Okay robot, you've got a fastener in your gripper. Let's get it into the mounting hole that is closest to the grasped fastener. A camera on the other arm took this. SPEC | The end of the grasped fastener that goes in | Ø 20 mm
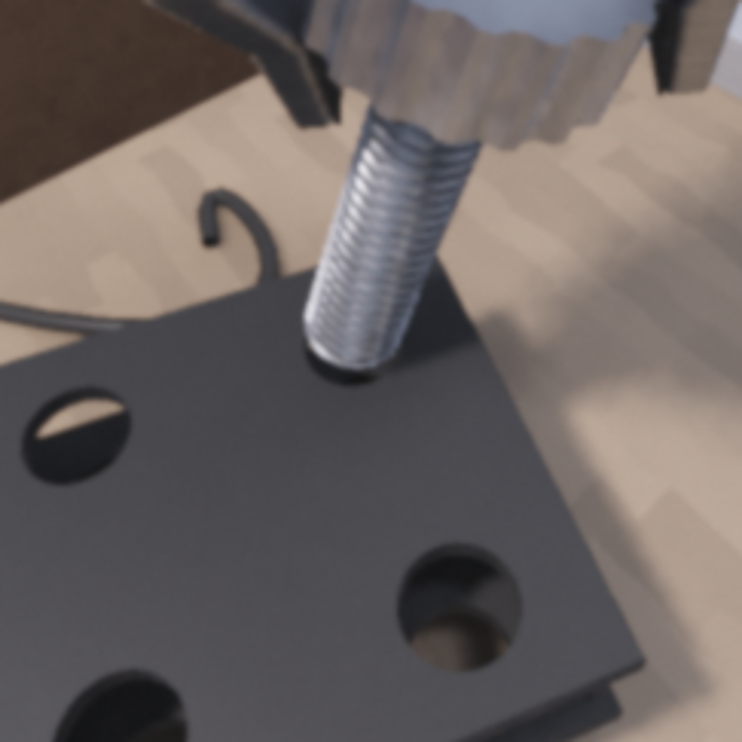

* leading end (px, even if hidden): (351, 329)
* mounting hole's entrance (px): (354, 341)
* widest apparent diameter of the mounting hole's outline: 102 px
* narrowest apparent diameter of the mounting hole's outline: 84 px
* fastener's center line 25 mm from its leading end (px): (379, 252)
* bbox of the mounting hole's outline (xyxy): [304, 300, 405, 386]
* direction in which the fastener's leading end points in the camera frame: [-0.25, 0.66, 0.71]
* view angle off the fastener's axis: 36°
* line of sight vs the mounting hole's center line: 35°
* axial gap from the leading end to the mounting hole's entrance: 6.2 mm
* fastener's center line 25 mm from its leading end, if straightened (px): (339, 250)
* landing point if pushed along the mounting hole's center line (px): (354, 346)
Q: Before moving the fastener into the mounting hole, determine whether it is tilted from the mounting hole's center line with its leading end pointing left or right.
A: left
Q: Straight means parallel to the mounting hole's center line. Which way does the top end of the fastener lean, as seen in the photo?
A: Right
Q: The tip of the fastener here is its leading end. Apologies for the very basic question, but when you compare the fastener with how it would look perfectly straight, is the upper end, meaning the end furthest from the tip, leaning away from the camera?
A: No
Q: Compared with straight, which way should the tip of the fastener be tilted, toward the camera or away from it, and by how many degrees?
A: Toward the camera, 3°
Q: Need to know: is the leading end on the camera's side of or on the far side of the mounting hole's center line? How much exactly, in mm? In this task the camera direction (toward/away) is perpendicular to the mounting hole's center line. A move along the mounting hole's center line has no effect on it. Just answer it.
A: 1.0 mm to the camera's side
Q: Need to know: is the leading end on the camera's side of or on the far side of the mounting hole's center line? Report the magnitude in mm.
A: 1.0 mm to the camera's side
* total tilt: 17°
